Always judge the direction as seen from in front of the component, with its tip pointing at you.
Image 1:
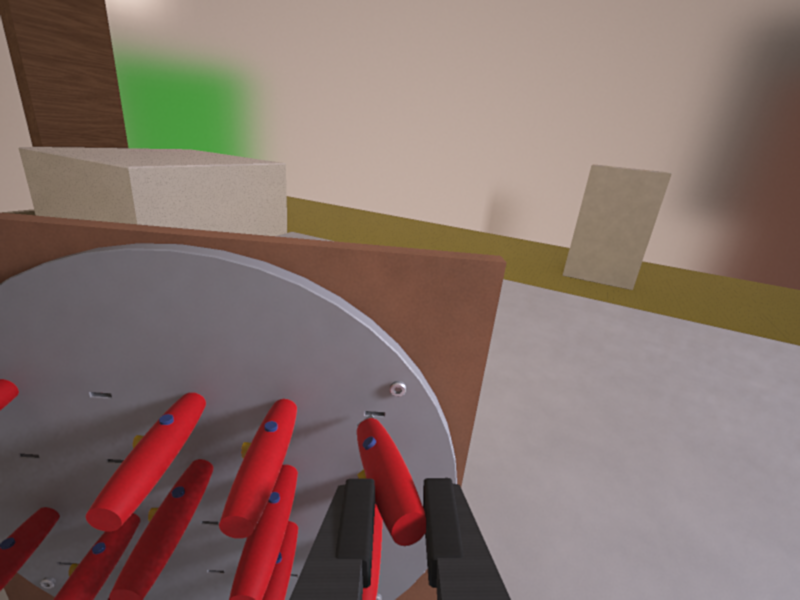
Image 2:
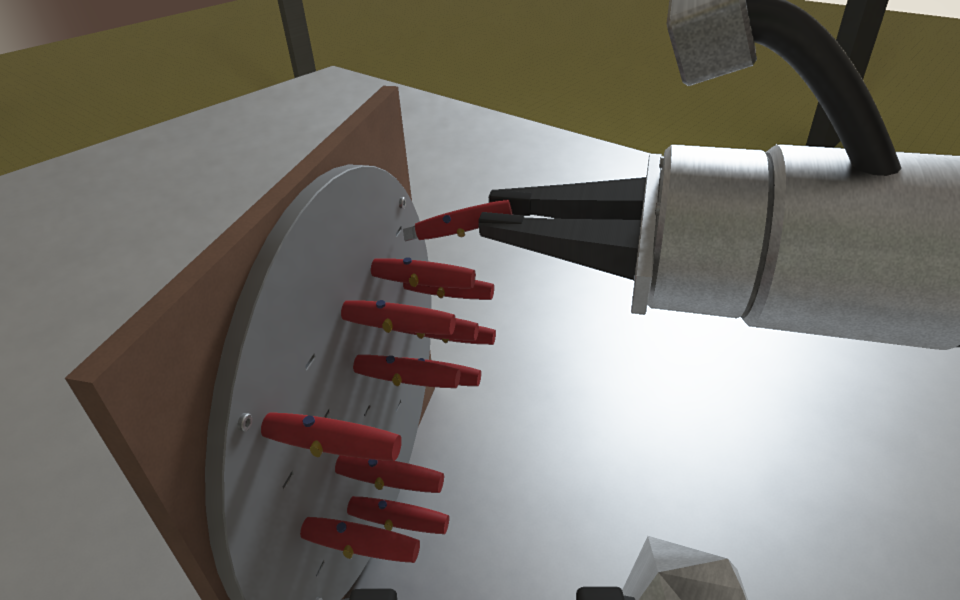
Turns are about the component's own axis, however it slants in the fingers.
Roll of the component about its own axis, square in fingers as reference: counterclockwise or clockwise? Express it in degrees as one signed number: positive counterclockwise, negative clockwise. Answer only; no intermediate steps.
-33

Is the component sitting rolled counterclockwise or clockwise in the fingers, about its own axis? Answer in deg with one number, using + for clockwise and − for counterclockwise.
33
